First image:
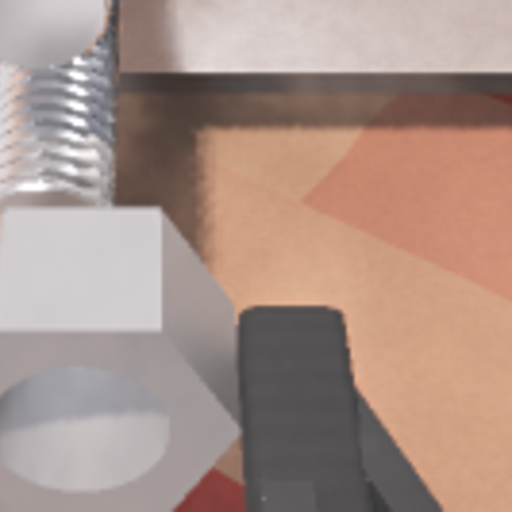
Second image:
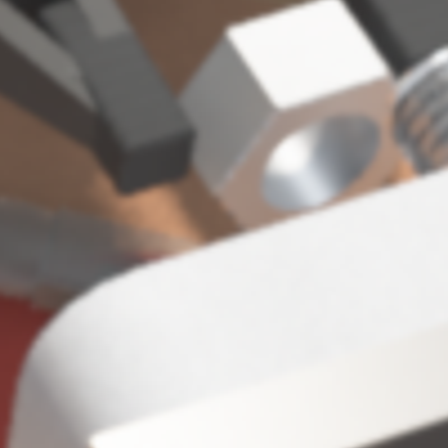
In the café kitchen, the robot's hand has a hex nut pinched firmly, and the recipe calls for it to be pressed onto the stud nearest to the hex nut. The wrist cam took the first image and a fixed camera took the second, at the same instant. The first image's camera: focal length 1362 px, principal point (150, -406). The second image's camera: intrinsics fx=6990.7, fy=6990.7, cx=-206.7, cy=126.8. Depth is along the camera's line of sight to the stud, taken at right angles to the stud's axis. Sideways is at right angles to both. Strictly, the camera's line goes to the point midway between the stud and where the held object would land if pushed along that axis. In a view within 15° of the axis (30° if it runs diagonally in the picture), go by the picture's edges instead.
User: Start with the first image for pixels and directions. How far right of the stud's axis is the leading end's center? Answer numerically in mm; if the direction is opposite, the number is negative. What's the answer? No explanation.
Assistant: 3.7
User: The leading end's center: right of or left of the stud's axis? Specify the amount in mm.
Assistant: Right, 3.7 mm
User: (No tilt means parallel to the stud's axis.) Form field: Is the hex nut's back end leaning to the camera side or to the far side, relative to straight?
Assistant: The back end leans 2° to the far side.
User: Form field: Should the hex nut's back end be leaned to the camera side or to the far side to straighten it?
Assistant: The back end should be leaned 2° to the camera side.
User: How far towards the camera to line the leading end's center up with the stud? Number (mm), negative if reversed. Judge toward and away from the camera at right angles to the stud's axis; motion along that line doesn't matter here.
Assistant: -4.3
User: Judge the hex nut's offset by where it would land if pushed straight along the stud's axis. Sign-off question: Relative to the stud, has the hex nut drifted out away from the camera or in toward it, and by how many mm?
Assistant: In toward the camera, 4.3 mm
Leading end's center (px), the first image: (85, 300)
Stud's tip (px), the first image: (42, 239)
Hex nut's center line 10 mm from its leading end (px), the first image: (78, 428)
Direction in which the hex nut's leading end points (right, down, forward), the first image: [0.00, -0.39, 0.92]
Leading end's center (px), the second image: (321, 161)
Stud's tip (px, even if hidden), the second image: (403, 252)
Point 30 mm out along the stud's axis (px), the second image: (252, 21)
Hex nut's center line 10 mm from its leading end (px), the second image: (271, 86)
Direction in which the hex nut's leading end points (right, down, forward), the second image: [0.42, 0.69, -0.58]
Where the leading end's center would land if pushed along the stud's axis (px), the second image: (370, 237)
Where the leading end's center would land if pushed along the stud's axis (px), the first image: (90, 201)
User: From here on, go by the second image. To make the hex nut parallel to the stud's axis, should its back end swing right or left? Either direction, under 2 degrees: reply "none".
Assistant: none
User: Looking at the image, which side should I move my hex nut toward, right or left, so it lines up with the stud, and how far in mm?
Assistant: Right, 1.8 mm
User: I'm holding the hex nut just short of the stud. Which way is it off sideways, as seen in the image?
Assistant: Left.
